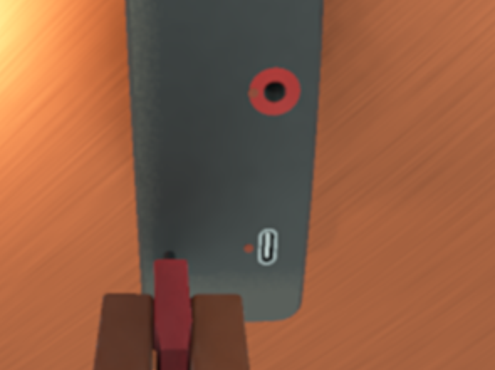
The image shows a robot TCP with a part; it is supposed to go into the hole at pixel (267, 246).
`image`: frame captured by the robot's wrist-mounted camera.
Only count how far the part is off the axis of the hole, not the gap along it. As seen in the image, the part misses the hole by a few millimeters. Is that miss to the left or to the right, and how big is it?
To the left, 21.6 mm
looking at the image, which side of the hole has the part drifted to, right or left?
left
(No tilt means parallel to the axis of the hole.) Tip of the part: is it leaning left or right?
Left.
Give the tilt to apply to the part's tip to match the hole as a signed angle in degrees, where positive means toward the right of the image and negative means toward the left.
+2°
